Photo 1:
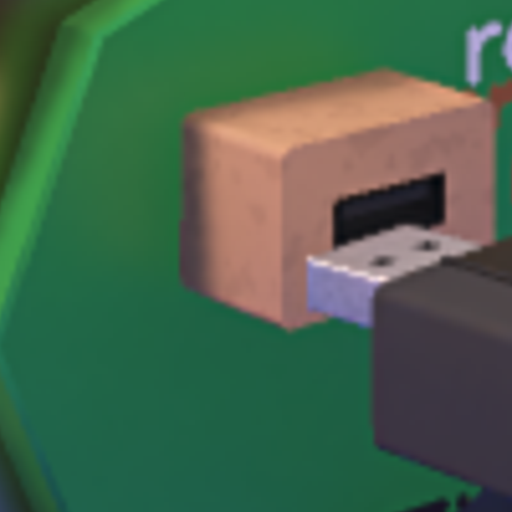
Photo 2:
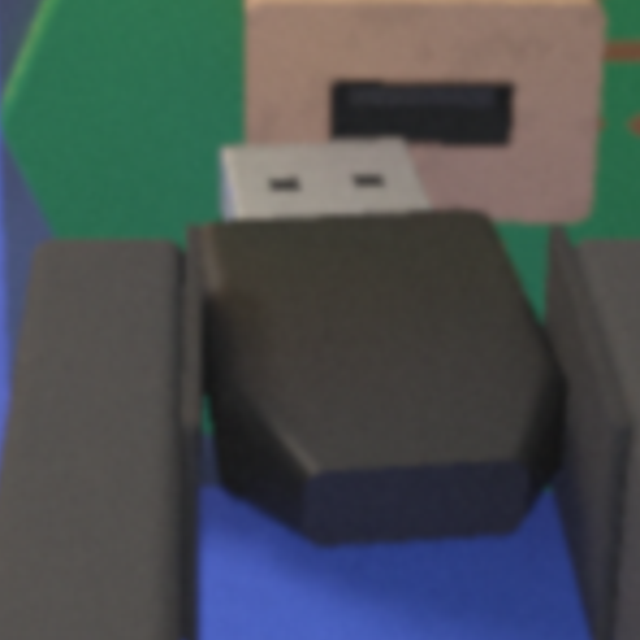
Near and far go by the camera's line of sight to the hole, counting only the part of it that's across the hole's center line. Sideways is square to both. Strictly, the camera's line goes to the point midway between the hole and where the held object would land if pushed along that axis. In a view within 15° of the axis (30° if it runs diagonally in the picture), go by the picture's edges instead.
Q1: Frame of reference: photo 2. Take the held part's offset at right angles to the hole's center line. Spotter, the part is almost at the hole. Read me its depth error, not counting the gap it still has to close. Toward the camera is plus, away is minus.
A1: -1.1 mm

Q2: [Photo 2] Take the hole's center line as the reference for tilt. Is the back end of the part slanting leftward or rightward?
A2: It slants rightward.

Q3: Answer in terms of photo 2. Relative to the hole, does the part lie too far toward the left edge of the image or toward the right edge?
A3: It lies too far toward the left edge.
